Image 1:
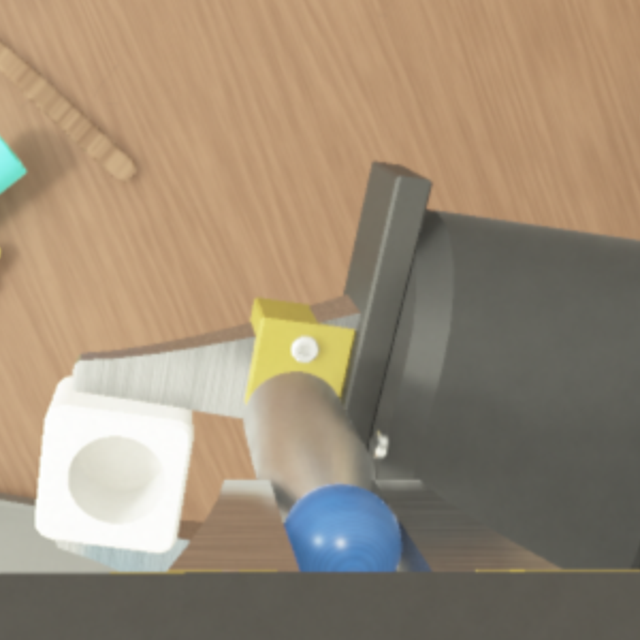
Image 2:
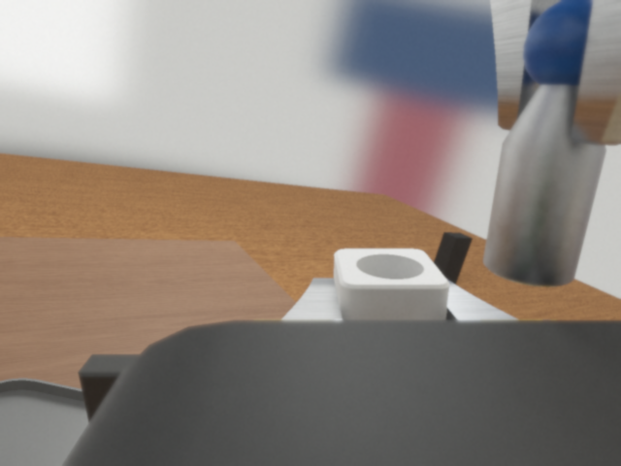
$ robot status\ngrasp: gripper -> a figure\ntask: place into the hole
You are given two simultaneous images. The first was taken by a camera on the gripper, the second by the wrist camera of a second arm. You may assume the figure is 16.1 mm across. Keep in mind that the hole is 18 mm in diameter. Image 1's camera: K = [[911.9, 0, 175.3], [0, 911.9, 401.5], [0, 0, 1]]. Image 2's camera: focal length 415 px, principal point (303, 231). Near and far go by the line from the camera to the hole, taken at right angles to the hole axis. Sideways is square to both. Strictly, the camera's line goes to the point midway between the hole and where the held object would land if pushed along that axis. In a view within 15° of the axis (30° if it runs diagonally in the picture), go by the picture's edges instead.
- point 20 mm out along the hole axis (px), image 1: (107, 536)
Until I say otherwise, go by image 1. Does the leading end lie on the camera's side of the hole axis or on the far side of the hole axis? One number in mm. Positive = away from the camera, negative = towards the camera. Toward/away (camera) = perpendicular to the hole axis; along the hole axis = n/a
-15.7
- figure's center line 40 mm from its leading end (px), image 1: (339, 540)
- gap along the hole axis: 10.4 mm
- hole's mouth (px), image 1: (116, 480)
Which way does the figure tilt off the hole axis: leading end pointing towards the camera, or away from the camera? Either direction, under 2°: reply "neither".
neither
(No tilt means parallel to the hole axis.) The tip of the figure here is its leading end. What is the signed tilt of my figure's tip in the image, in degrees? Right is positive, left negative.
-2°
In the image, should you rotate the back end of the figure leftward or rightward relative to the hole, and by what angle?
Leftward, 2°
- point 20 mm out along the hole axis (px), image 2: (394, 192)
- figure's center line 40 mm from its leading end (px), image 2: (571, 49)
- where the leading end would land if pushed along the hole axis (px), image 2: (518, 316)
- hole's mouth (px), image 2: (389, 265)
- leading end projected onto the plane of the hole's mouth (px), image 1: (286, 394)
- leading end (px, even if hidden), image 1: (292, 416)
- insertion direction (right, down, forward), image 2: [0.00, 0.95, 0.30]
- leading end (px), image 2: (526, 269)
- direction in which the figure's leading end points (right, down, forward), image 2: [-0.01, 0.94, 0.34]
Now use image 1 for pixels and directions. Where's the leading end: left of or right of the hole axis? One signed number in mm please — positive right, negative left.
30.6
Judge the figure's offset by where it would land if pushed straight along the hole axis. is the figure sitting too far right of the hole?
yes
